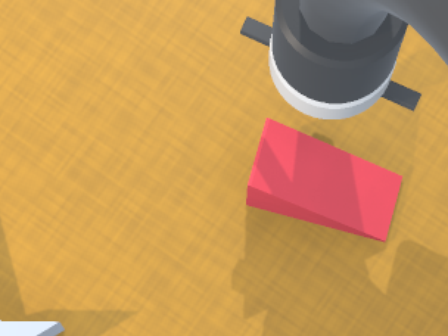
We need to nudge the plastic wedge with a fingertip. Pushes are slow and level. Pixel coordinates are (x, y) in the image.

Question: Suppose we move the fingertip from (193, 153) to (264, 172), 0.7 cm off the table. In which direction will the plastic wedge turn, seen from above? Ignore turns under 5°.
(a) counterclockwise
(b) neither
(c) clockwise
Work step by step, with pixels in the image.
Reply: In the image, it goes mostly right.
The center of mass is at (305, 179).
The push's line passes through the center of mass.
Pushing right, through the center of mass, slides it with almost no turn.
Answer: b
